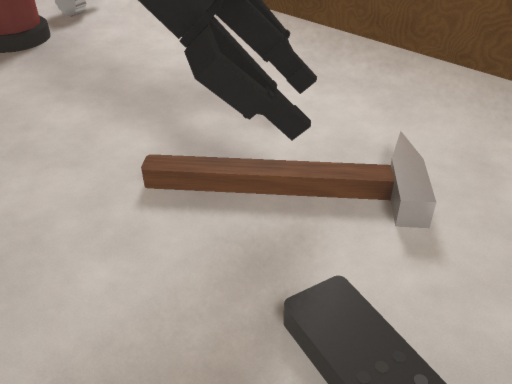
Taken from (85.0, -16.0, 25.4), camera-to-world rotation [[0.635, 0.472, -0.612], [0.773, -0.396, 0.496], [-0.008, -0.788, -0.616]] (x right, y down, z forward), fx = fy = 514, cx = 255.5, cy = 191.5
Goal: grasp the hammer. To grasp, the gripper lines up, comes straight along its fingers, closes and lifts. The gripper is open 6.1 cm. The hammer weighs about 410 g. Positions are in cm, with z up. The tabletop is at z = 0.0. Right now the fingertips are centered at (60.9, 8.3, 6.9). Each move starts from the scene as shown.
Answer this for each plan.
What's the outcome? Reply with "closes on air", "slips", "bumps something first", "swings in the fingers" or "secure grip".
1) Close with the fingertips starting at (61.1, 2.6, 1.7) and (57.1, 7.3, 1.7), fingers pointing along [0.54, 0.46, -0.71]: swings in the fingers
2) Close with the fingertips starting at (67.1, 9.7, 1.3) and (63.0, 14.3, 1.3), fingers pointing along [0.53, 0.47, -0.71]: secure grip
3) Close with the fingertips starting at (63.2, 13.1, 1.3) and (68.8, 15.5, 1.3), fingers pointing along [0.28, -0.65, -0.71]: secure grip
